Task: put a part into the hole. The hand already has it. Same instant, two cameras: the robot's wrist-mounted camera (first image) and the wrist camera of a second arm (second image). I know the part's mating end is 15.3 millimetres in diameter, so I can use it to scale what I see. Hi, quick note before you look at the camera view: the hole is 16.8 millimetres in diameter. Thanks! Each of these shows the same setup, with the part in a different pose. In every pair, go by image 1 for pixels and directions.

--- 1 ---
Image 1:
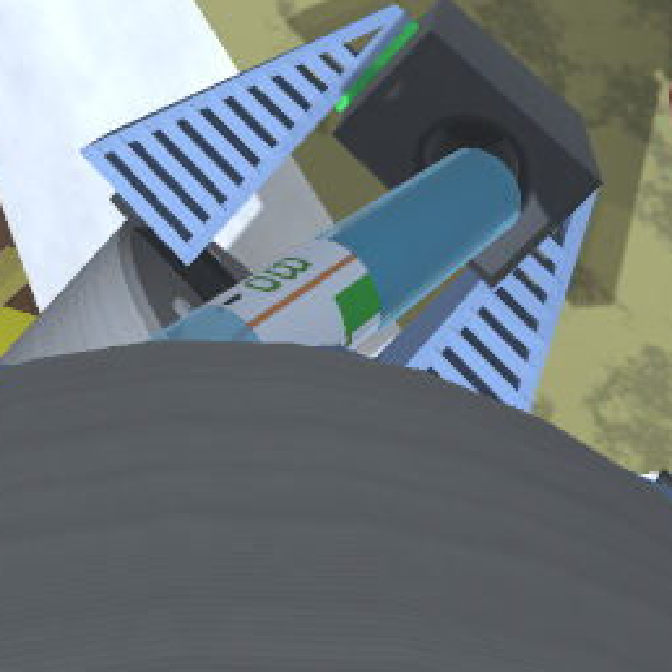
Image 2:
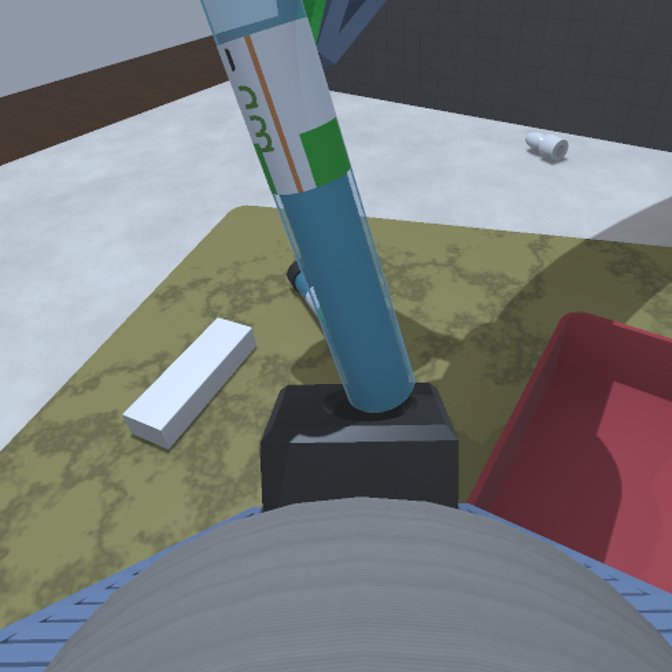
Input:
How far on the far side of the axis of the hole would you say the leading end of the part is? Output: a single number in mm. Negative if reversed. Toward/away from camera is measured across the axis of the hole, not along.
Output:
2.4

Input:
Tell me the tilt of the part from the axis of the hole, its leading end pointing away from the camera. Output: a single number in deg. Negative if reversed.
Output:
-4.9

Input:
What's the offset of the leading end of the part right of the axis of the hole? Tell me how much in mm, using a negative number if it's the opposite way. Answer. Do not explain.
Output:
2.1

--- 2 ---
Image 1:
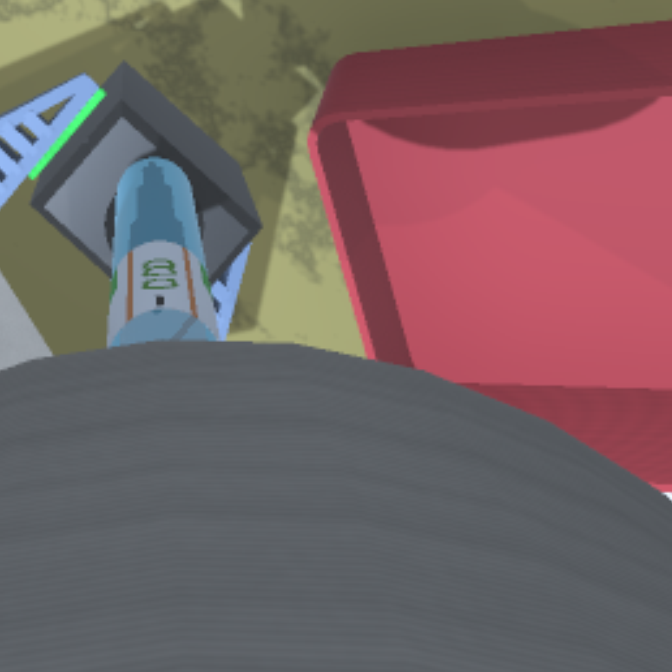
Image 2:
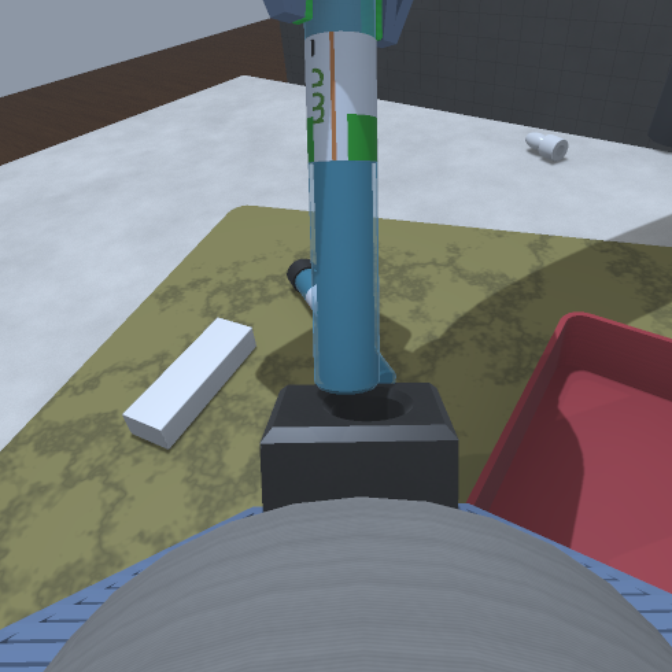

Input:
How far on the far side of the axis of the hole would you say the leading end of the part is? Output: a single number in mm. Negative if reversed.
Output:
-6.9

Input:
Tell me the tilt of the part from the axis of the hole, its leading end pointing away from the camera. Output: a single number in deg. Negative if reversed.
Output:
0.0

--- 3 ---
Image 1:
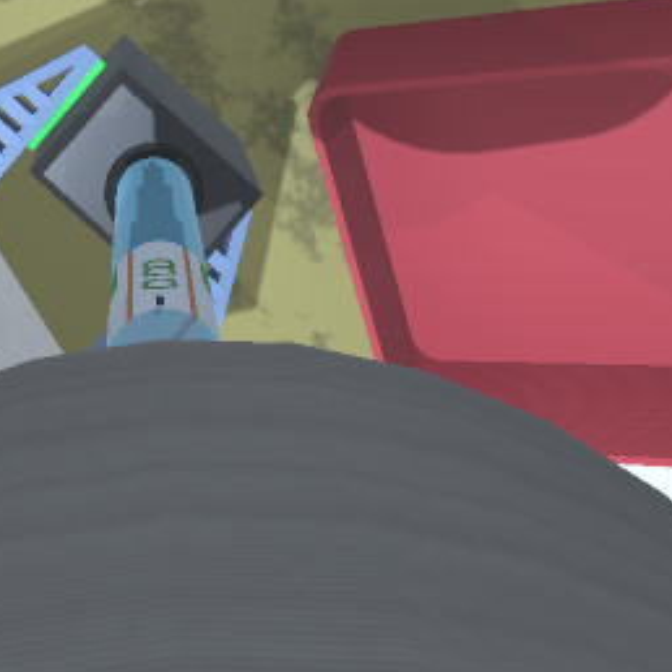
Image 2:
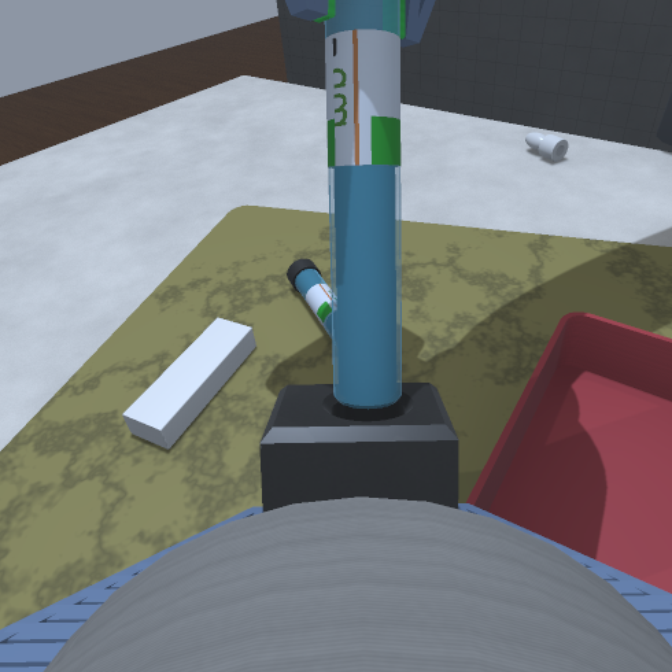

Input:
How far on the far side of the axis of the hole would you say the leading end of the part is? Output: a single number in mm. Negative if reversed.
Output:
0.0

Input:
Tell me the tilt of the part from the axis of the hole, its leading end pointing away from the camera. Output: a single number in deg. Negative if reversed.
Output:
0.0

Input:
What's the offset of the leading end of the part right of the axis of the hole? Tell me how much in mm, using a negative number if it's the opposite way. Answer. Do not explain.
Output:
0.0

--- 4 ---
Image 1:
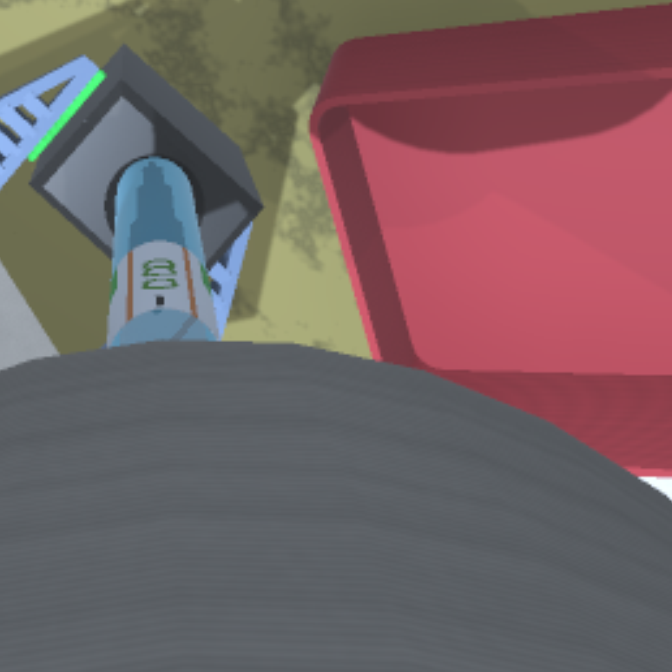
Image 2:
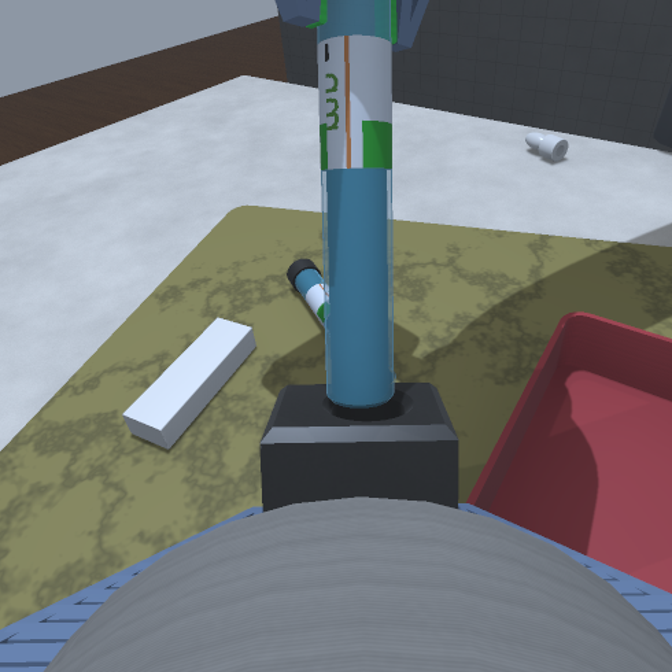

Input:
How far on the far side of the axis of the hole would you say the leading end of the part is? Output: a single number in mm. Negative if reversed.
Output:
-2.4

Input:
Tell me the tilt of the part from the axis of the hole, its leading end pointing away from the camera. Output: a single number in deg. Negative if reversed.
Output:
0.0
